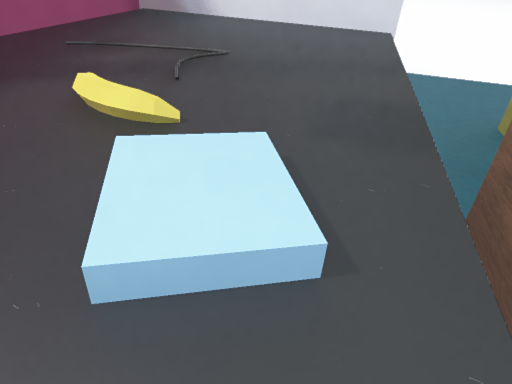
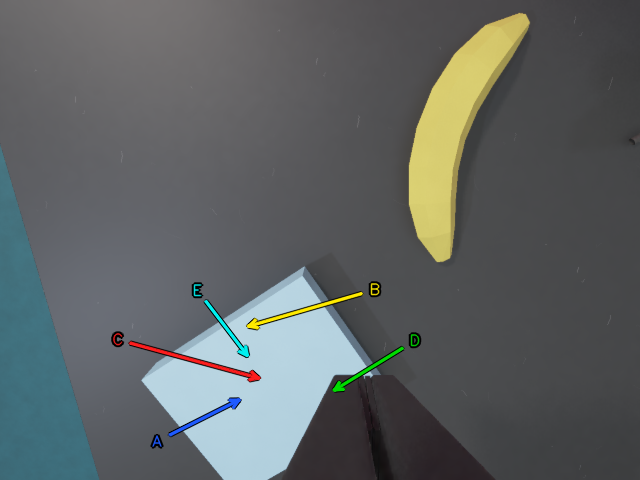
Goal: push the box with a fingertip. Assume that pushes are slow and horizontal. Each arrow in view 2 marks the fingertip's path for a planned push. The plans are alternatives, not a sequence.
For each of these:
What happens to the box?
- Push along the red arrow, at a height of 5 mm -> It slides, and turns counterclockwise by about 15° (seen from above).
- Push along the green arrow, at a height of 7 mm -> It slides, and turns clockwise by about 15° (seen from above).
